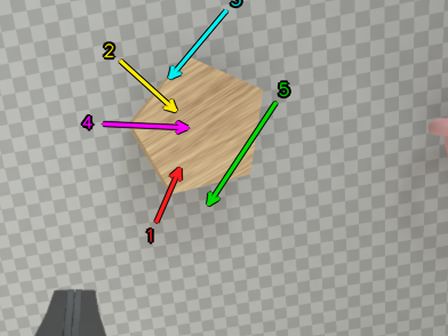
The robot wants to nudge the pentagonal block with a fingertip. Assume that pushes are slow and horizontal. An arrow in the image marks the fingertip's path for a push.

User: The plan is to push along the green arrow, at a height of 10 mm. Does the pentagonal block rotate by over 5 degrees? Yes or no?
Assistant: Yes

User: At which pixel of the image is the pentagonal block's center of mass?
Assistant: (193, 128)

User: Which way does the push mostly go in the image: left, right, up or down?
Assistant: down
